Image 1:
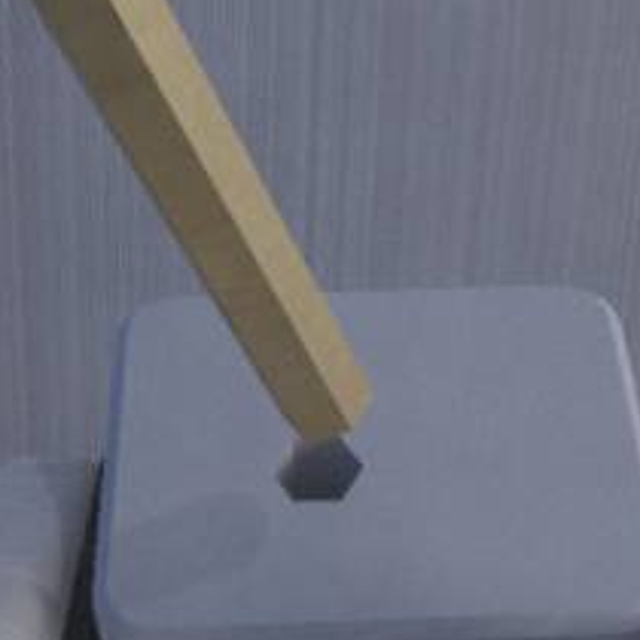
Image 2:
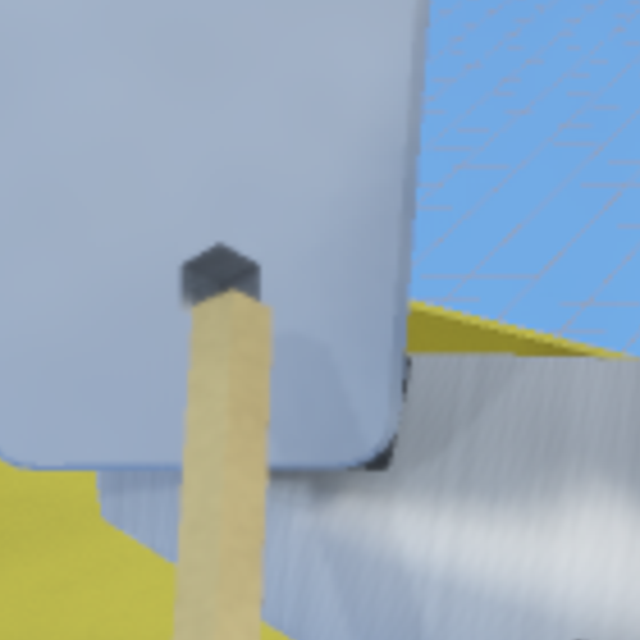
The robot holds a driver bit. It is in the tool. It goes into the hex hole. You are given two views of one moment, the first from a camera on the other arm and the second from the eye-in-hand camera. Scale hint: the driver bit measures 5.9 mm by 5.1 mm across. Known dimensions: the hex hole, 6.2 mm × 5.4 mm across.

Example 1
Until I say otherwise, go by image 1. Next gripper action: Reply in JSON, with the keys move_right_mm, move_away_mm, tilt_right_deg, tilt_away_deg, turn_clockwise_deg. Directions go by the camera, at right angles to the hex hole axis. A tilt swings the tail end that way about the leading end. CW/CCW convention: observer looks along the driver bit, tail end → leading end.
{"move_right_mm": -1.0, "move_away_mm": 0.8, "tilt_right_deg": 20, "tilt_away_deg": -3, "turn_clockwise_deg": 0}

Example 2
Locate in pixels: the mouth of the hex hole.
(316, 468)

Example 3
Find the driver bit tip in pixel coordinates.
(330, 410)

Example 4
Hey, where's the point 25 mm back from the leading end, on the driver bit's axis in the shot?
(150, 93)

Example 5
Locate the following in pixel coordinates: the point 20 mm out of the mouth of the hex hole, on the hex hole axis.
(308, 244)

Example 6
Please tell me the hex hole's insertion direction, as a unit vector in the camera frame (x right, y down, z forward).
[-0.01, 0.65, 0.76]

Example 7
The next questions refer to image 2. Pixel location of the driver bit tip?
(232, 319)

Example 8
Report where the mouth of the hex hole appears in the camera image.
(219, 287)

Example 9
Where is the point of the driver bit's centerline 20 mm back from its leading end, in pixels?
(220, 571)

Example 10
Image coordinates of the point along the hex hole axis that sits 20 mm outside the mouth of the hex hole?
(222, 437)

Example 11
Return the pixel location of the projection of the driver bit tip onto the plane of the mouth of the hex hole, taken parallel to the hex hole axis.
(231, 273)

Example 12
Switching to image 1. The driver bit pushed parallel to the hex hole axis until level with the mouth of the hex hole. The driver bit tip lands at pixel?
(332, 477)

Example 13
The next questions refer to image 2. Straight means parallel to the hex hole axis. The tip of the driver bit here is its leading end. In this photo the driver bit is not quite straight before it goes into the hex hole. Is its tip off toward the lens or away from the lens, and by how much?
Toward the lens, 20°

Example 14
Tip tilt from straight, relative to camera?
20° toward the camera.
